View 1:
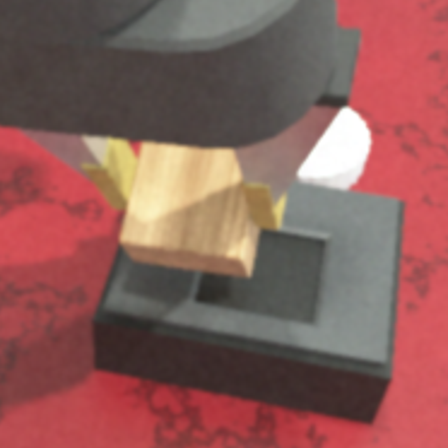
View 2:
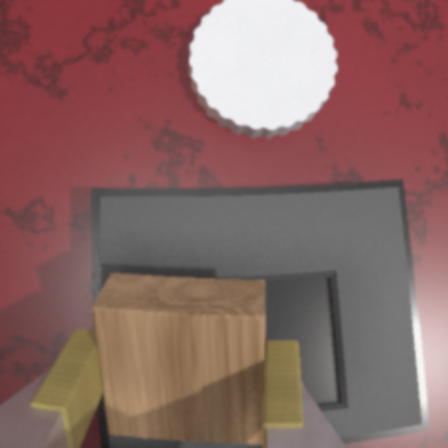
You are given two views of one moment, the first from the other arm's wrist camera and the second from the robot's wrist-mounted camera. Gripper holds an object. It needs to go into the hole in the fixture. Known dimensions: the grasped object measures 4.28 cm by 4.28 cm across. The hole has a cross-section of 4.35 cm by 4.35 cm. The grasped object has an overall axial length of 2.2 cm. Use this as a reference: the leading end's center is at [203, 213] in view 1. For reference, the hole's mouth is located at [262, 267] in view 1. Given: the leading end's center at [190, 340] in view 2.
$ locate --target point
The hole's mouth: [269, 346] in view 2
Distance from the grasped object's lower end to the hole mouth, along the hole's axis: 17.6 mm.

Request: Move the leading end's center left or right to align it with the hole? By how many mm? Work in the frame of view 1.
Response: right, 24.2 mm

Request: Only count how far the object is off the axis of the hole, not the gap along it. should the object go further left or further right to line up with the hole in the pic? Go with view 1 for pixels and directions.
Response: further right

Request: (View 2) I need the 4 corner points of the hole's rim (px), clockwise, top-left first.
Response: [196, 283], [331, 276], [342, 403], [205, 414]

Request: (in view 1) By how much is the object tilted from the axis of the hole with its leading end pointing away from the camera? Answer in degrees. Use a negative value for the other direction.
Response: 26.7

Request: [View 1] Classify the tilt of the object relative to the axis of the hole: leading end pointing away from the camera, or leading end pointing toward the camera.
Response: away

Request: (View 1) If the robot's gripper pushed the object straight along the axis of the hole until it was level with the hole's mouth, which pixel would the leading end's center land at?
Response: [199, 247]

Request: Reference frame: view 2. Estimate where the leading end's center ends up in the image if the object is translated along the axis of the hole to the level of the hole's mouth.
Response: [190, 336]

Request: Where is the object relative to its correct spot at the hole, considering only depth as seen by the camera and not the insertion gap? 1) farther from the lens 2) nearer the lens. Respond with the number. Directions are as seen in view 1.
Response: 1

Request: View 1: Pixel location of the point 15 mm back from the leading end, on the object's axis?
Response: [195, 197]

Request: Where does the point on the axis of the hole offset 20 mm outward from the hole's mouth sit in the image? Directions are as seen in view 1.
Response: [269, 229]

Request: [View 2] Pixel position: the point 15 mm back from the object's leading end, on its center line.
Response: [184, 368]

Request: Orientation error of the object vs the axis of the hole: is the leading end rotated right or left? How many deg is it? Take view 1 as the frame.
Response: right, 10.4°

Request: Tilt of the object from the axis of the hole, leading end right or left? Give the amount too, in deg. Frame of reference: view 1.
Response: right, 10.4°

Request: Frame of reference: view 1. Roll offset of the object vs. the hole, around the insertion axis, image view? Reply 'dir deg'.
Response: cw 2.2

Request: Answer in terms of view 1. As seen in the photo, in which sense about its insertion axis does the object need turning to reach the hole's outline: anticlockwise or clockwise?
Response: anticlockwise

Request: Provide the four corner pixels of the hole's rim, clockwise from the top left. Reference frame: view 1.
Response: [215, 217], [326, 237], [313, 322], [193, 300]

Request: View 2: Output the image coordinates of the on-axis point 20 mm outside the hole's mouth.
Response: [278, 351]
